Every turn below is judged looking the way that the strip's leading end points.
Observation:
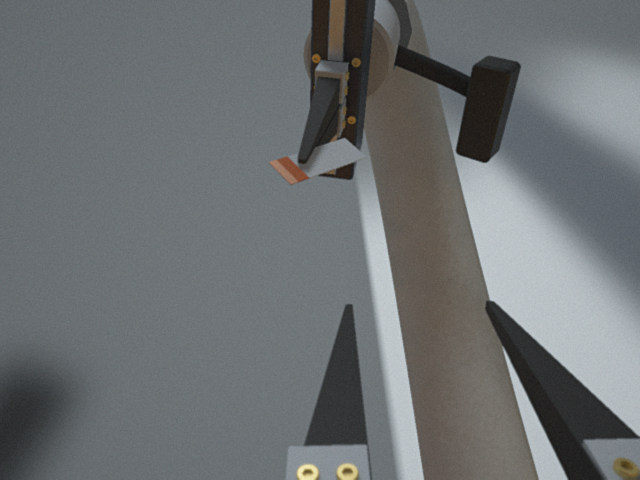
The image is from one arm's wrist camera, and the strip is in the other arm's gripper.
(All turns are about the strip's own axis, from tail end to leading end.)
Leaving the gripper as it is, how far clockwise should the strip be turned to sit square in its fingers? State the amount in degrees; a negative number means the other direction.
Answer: 12.2
